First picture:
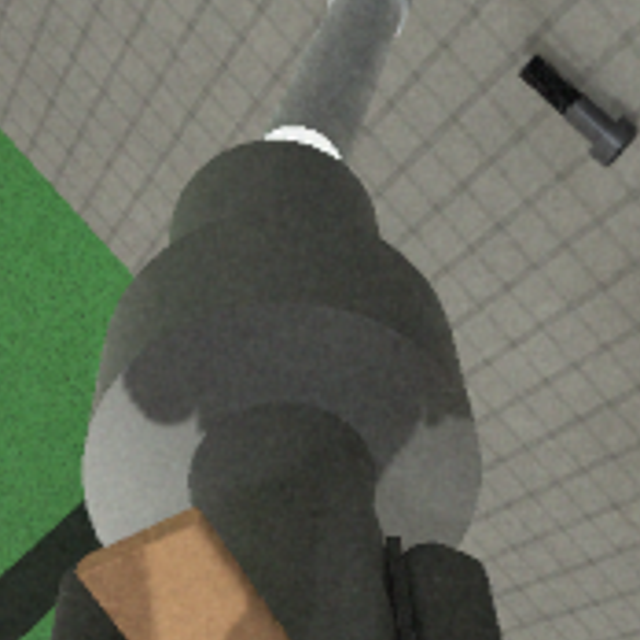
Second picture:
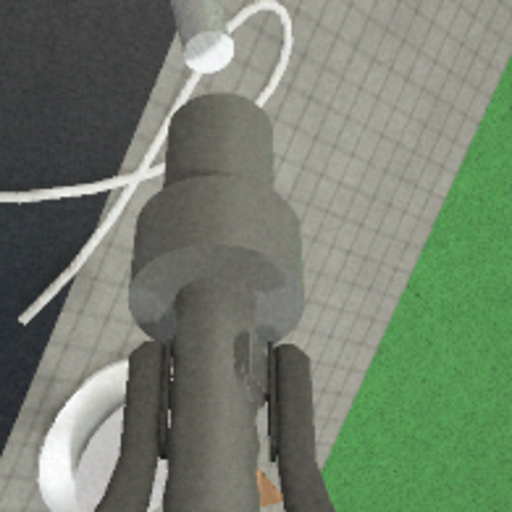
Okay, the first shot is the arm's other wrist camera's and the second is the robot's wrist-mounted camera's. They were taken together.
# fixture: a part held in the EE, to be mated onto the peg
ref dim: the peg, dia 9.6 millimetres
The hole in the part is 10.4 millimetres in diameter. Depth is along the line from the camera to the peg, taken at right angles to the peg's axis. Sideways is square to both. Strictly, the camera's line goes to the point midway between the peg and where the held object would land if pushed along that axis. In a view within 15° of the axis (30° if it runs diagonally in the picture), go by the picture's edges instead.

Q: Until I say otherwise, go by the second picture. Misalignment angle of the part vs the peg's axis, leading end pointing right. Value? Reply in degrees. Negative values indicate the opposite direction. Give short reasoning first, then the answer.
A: Leading end at (220, 133)
50 mm back along its center line: (214, 363)
If it were straight, that would be at (281, 360)
The difference has a component of 65.1 px left
At about 7.05 px/mm, that's 65.1 / 7.05 = 9.2 mm
Its back end leans asin(9.2 / 50) = 11° that way, so its leading end points right
=> +11
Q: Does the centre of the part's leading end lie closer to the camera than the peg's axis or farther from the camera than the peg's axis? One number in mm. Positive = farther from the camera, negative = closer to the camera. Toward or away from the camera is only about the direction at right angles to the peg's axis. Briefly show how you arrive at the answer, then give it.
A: The second picture: leading end at (220, 133), peg at (209, 52)
The first picture: leading end at (274, 239), peg at (296, 172)
Let g be the gap along the axis, d the offset away from the second picture's camera, and s the offset to the right in the second picture
s ≈ -1.9 mm
In the second picture it looks 14.2 mm out along the axis: 0.6 g + 0.8 d + 0.01 s = 14.2
In the first picture it looks 6.0 mm out along the axis: 0.4 g - 0.75 d + 0.53 s = 6.0
Solving: g = 21.1 mm, d = 1.9 mm
=> +1.9
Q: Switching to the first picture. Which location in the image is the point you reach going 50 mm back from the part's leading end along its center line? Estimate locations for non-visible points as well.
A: (285, 584)
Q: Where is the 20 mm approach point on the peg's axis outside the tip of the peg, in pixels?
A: (260, 254)
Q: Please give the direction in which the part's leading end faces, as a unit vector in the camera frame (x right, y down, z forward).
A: [0.00, -0.56, 0.83]
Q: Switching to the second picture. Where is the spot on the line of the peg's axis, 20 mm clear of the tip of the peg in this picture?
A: (227, 118)
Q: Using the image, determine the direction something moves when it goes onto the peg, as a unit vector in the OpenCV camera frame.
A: [-0.16, -0.69, 0.70]
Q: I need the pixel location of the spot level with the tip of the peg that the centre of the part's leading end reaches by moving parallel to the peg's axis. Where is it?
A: (201, 61)
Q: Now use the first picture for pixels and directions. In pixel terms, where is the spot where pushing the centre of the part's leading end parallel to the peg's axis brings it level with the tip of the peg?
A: (310, 153)
